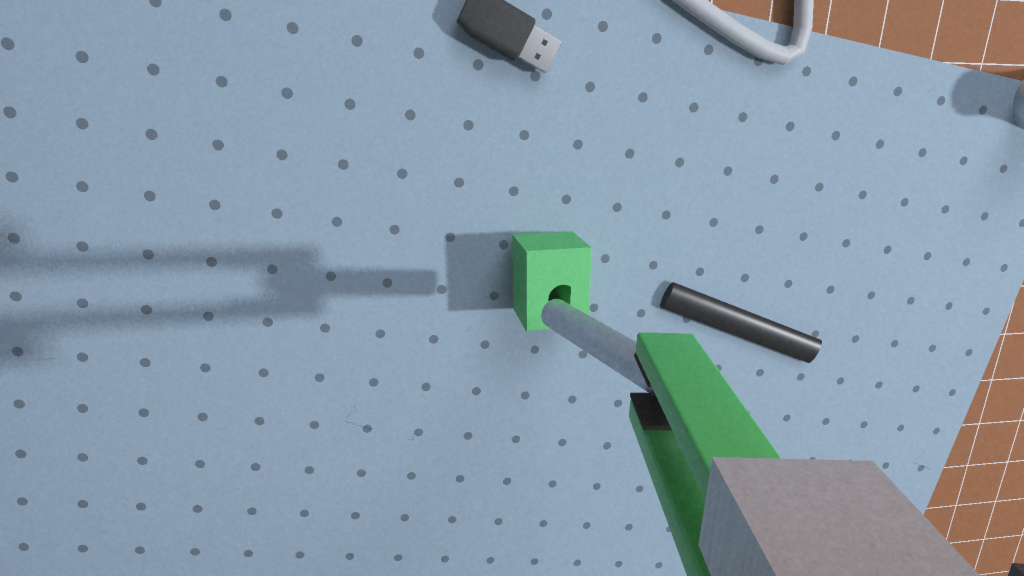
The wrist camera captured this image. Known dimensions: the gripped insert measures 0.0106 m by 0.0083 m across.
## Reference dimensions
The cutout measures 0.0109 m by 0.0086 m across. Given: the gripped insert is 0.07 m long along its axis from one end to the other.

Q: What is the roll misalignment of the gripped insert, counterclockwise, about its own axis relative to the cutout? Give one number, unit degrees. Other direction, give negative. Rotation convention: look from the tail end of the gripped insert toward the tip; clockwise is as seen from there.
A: -2
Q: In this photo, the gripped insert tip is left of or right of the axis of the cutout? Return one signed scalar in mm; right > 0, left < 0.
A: -7
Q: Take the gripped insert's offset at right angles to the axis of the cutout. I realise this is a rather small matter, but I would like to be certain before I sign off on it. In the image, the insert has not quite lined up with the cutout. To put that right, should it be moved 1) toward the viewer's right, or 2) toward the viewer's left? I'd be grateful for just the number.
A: 1
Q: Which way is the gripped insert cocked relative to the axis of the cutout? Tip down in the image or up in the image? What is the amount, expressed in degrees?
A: 1° down
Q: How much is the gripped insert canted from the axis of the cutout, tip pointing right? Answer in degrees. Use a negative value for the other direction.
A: -15
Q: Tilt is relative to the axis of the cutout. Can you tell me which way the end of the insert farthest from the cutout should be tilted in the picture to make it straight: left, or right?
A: Left
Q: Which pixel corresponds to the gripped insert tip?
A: (554, 313)
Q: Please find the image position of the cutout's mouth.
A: (562, 298)
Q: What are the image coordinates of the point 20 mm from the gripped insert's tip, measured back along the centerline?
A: (584, 331)
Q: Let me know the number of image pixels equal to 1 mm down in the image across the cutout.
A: 2.5
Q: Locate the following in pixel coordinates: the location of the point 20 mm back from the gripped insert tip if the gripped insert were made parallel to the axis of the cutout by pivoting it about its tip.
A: (569, 334)
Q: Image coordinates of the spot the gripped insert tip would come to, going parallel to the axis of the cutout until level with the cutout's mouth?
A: (545, 300)
